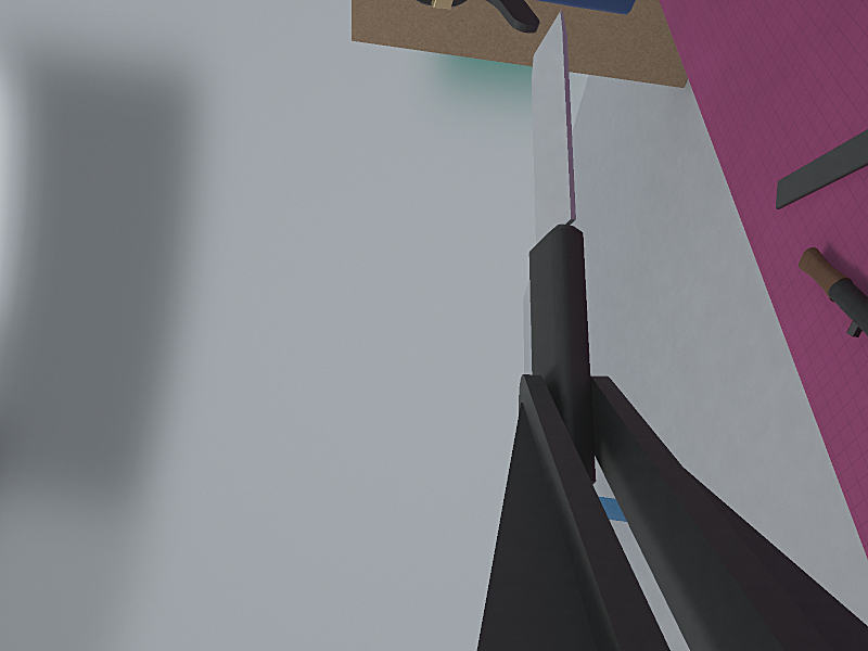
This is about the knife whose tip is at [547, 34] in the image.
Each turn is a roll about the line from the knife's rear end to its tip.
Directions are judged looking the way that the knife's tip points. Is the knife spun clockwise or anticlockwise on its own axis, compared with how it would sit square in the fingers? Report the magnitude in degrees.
15.4° clockwise
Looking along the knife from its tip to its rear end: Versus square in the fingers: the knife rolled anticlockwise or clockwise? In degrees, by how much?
15.4° anticlockwise
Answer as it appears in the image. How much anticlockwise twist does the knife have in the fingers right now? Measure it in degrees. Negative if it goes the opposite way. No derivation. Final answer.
-15.4
